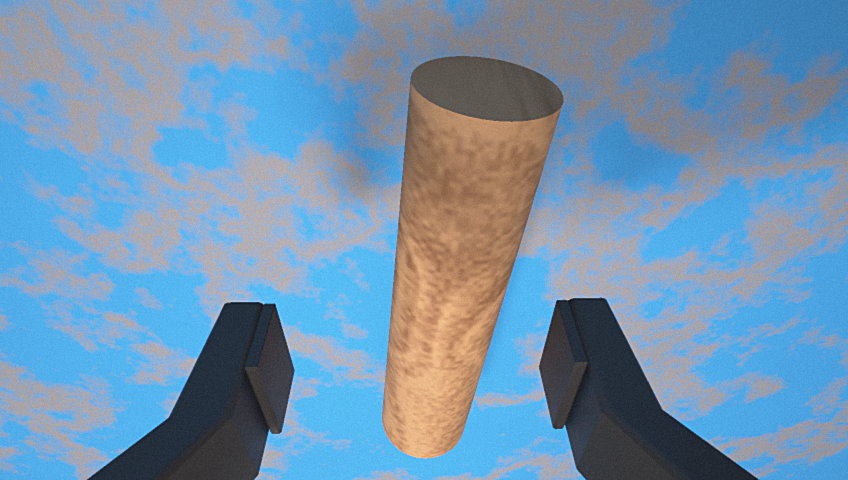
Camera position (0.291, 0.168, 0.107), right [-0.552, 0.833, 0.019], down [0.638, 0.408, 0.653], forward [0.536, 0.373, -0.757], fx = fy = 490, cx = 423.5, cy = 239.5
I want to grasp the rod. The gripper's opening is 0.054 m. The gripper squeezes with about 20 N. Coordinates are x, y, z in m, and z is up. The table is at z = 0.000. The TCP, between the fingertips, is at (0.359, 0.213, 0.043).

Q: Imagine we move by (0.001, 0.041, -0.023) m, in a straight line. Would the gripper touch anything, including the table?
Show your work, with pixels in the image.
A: Path of the gripper's tip: (416, 336) to (540, 319)
Height above the table: 0.043 m to 0.020 m
After 0.036 m, a finger hits the rod at (409, 350).
Answer: Yes

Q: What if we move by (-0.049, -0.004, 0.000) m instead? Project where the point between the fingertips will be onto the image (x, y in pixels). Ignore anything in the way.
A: (570, 151)
